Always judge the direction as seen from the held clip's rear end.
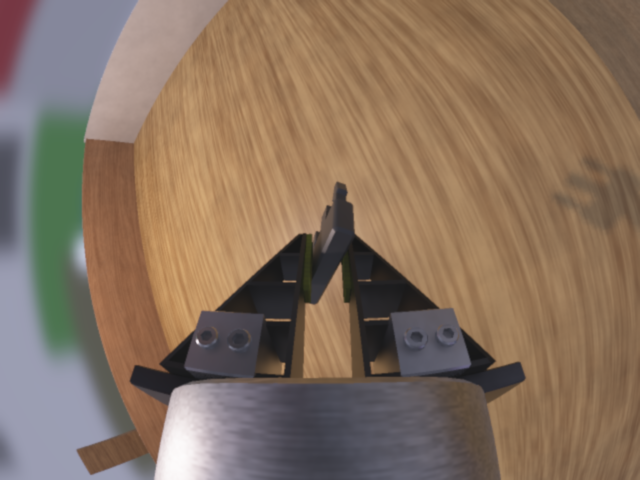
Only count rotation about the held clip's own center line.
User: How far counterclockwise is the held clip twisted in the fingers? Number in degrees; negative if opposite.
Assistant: -20

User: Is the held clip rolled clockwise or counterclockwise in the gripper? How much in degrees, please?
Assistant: 20 deg clockwise
